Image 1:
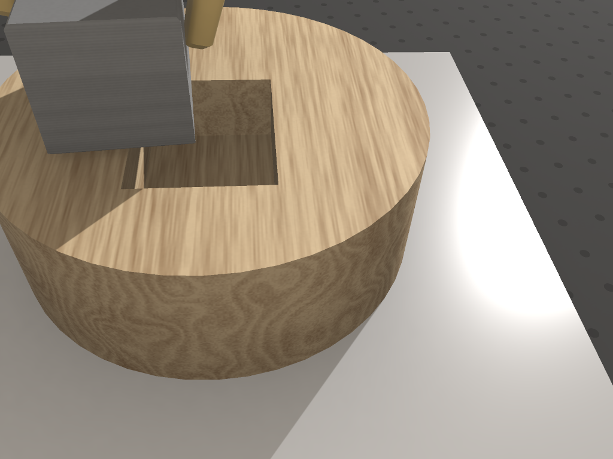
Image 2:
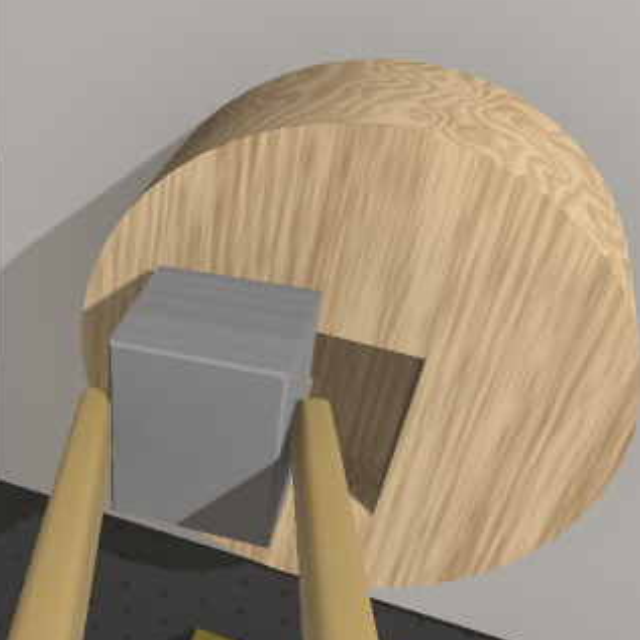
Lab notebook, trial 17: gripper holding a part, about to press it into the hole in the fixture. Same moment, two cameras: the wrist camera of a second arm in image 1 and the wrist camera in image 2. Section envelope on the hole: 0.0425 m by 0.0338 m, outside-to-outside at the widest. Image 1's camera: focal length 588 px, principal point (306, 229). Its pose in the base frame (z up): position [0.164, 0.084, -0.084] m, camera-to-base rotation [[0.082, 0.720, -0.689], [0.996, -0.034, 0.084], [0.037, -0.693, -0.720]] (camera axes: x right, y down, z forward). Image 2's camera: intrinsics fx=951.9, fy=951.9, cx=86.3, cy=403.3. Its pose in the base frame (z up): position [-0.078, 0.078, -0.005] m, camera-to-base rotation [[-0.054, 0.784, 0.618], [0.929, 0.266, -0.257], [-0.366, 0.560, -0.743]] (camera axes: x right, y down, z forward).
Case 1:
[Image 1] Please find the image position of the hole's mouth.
(204, 128)

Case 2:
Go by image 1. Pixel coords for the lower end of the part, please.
(126, 99)

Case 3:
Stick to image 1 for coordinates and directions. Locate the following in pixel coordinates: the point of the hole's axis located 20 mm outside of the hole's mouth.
(196, 53)

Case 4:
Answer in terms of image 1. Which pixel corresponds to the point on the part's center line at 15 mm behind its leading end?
(114, 44)

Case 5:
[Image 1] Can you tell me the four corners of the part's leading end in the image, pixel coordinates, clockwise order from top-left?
(70, 62), (186, 55), (192, 143), (52, 154)

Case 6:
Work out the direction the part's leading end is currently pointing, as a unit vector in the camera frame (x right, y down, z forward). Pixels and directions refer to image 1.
[-0.04, 0.69, 0.72]

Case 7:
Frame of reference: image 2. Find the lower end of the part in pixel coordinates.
(232, 362)

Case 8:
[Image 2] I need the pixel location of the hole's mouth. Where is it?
(316, 420)

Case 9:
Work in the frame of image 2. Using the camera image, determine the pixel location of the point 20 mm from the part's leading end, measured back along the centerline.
(206, 417)

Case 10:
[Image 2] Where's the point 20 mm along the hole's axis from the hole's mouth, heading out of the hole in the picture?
(297, 479)

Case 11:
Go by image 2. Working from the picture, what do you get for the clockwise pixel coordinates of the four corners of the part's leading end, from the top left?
(164, 267), (317, 291), (296, 451), (160, 423)

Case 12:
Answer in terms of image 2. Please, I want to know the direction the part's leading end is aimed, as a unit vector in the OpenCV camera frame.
[0.37, -0.56, 0.74]

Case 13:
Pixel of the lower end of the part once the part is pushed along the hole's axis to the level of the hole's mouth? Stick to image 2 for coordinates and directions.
(234, 358)

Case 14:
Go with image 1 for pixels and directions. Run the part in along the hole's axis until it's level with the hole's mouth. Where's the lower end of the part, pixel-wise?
(128, 105)

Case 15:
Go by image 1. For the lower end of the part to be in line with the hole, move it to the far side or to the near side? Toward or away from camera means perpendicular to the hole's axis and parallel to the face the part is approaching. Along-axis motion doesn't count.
Near side

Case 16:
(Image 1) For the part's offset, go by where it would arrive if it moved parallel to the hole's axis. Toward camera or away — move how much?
13.3 mm toward the camera.

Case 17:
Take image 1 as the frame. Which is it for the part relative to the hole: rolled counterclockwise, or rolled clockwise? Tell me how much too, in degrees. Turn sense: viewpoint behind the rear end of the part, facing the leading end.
Counterclockwise, 5°

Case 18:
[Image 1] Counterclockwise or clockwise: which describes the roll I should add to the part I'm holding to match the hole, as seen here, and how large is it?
Clockwise, 5°.

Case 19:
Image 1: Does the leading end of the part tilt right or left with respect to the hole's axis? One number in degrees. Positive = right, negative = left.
0
